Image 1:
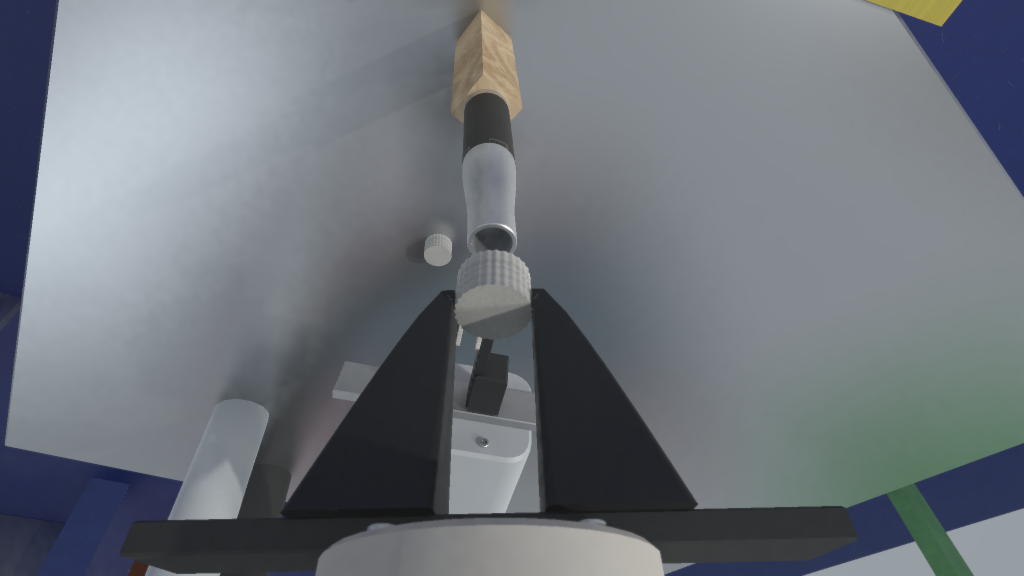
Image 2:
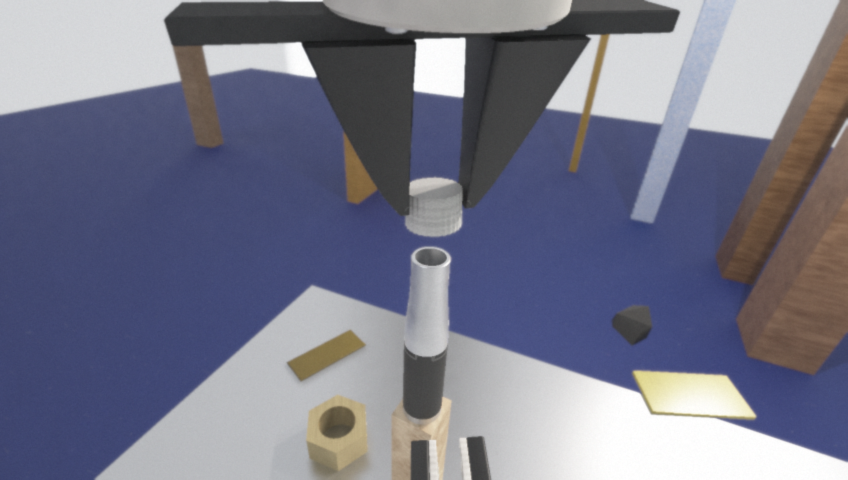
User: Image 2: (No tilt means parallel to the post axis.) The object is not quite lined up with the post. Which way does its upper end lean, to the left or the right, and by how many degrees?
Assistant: To the left, 3°
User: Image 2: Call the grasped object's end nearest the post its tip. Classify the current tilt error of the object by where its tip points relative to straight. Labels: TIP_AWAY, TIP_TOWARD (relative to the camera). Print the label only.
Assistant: TIP_TOWARD
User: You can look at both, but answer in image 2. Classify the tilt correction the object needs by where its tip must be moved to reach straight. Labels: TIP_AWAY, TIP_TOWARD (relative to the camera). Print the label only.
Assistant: TIP_AWAY
